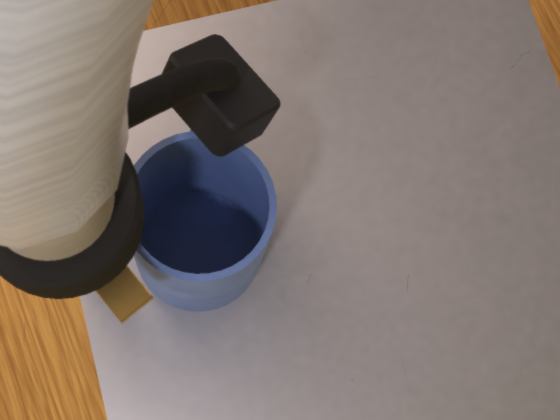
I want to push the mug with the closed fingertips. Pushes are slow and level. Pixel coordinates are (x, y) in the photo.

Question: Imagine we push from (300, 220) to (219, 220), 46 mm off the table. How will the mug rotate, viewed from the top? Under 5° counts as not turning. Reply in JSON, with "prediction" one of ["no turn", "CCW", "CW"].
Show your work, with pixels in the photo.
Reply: In the photo, it goes mostly left.
The center of mass is at (199, 219).
The push's line passes through the center of mass.
Pushing left, through the center of mass, slides it with almost no turn.
Answer: {"prediction": "no turn"}
